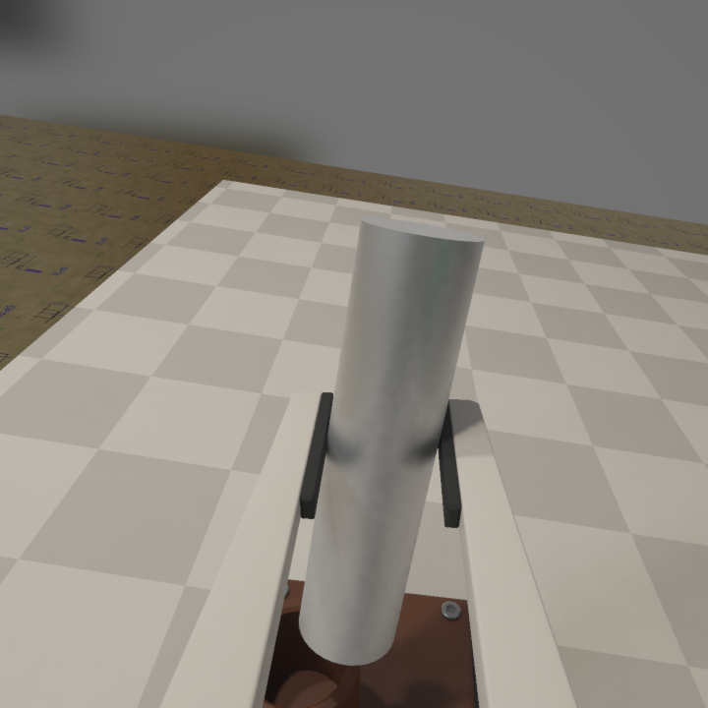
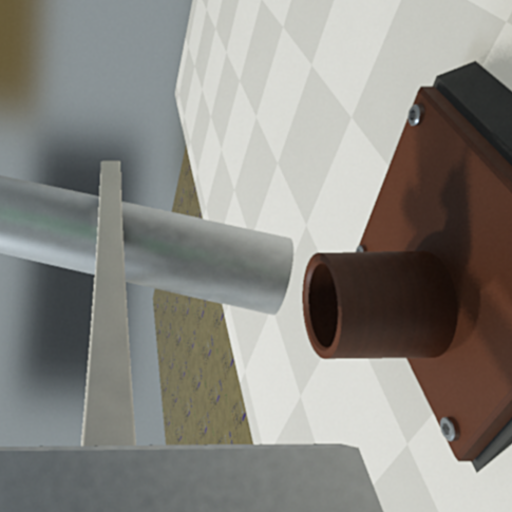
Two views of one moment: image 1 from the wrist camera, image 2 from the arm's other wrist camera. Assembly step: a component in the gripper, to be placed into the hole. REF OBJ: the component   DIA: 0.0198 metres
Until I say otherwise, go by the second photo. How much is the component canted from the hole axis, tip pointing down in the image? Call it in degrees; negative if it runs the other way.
14
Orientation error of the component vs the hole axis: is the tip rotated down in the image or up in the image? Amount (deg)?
14° down
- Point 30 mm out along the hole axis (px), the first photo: (291, 560)
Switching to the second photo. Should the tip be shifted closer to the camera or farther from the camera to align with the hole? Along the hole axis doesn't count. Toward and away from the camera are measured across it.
Farther
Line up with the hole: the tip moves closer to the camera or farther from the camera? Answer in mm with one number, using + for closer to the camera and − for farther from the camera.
-7.8
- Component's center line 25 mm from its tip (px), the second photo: (182, 254)
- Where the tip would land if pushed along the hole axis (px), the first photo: (346, 659)
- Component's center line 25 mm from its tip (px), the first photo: (366, 521)
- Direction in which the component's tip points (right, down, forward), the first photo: [-0.15, 0.93, 0.32]
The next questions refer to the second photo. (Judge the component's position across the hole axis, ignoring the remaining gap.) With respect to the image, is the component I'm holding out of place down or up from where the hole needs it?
up
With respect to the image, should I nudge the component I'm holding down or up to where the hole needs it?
down
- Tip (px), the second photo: (280, 276)
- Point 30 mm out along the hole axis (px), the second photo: (205, 306)
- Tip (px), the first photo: (347, 624)
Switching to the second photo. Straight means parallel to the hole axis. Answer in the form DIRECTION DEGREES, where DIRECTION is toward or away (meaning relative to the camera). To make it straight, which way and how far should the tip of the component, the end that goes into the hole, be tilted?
away 3
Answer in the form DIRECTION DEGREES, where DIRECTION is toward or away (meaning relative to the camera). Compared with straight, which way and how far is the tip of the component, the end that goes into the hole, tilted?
toward 3
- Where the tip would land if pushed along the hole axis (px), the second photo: (330, 275)
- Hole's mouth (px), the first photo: (297, 653)
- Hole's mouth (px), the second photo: (319, 305)
